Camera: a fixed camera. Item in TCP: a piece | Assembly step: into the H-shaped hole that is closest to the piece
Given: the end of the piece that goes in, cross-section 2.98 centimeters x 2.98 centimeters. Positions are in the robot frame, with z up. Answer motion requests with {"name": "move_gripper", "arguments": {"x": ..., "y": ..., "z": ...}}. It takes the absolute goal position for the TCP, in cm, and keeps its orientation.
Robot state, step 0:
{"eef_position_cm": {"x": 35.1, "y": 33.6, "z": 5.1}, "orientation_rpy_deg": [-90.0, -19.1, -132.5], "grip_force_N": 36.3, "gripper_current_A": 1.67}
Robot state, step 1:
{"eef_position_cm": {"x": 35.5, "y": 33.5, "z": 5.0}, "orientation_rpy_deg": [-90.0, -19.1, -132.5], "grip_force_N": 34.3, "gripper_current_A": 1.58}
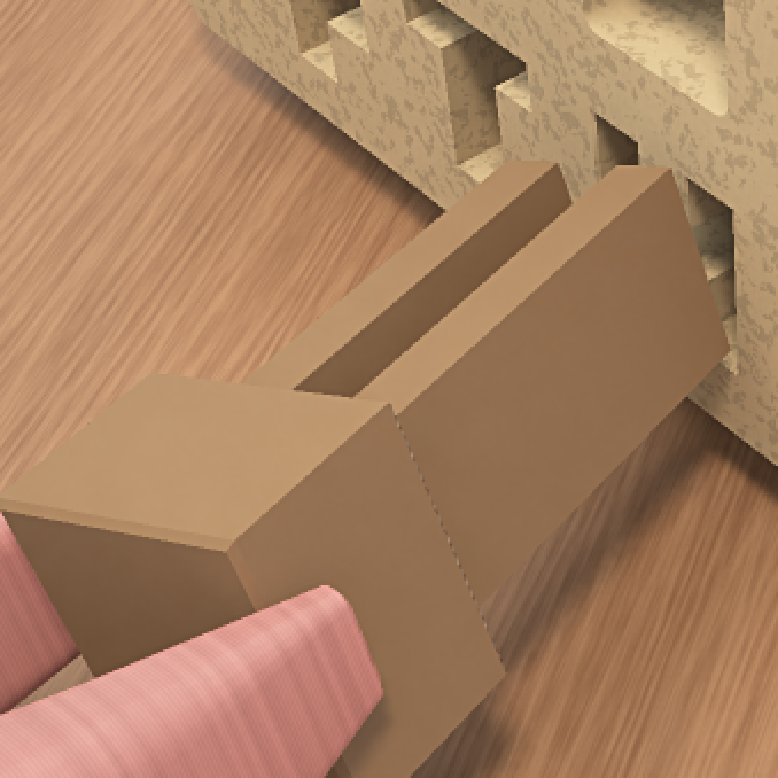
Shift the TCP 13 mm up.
{"name": "move_gripper", "arguments": {"x": 35.5, "y": 33.5, "z": 6.3}}
